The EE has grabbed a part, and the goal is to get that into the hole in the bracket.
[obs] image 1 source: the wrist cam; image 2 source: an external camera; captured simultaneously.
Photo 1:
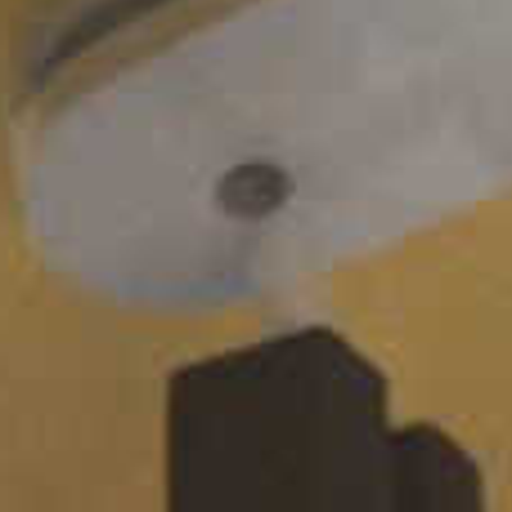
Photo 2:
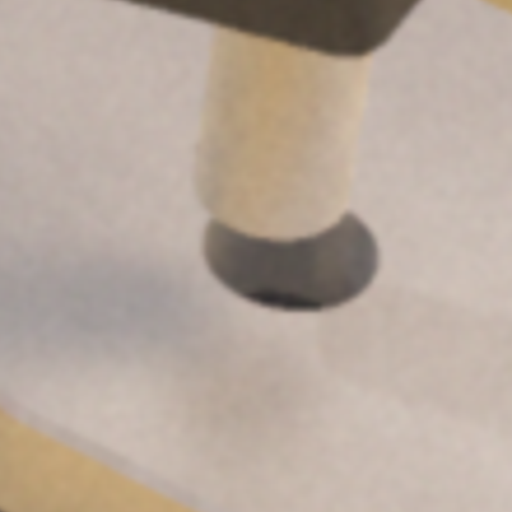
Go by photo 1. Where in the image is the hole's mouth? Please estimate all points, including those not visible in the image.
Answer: [252, 191]

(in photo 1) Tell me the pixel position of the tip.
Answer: [282, 258]

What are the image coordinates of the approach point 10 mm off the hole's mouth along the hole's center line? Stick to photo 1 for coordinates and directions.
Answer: [273, 285]

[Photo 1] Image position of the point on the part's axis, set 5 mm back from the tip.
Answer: [291, 305]

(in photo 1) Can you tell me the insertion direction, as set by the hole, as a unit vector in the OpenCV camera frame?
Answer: [-0.15, -0.80, 0.58]

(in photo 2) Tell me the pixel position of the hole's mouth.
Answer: [290, 250]

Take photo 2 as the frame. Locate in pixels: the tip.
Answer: [270, 187]

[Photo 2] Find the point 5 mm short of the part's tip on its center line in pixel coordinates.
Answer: [286, 81]

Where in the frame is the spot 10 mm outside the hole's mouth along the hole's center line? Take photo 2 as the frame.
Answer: [317, 49]

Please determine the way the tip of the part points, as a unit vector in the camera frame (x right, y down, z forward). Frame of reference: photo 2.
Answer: [-0.04, 0.81, 0.58]

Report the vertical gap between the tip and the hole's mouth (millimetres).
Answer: 5.4 mm

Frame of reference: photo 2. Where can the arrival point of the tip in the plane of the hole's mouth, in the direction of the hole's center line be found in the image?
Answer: [256, 295]

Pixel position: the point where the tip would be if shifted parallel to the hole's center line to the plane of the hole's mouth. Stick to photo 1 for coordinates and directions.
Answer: [271, 209]

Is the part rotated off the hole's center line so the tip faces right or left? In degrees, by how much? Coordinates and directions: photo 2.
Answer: Left, 1.0°

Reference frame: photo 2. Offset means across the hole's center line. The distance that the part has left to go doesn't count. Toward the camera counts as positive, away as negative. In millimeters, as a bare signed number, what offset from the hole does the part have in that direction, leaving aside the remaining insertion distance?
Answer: 2.7

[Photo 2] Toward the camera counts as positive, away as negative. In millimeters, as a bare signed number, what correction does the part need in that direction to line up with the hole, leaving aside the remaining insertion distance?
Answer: -2.7

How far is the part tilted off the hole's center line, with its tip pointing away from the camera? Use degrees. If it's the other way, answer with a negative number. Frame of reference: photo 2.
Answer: -2.4
